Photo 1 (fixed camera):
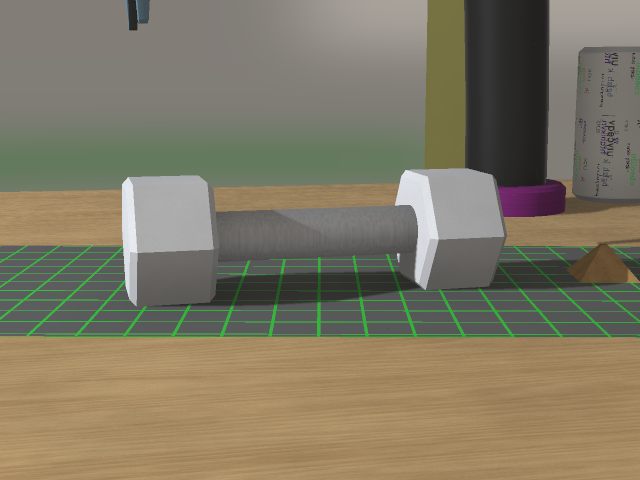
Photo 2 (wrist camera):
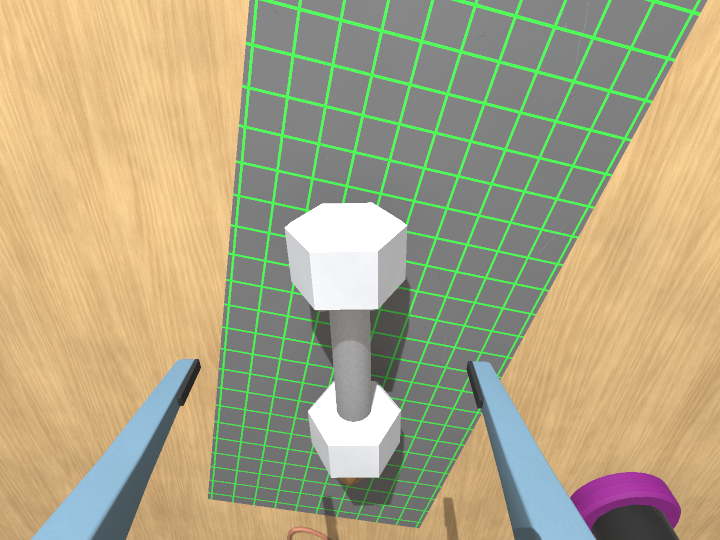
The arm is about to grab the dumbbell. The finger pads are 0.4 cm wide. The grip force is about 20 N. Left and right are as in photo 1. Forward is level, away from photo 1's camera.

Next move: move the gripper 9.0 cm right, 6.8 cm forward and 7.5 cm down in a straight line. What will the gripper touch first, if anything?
Nothing
